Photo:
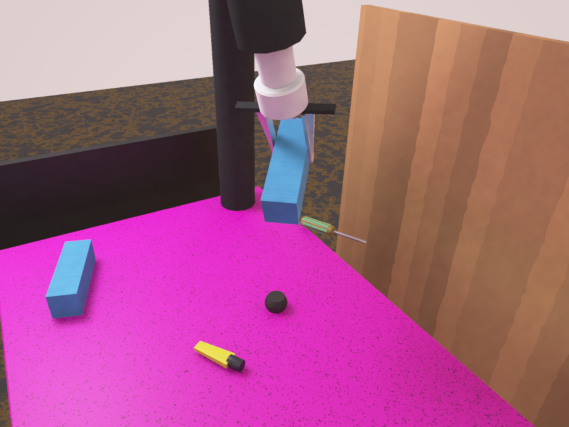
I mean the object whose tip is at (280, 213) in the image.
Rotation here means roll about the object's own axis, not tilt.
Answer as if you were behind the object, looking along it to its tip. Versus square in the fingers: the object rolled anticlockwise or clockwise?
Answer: anticlockwise

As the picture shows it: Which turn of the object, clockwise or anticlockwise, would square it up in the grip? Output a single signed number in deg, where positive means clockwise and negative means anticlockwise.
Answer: -5

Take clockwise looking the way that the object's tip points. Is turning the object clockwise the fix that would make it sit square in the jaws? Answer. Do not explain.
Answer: yes
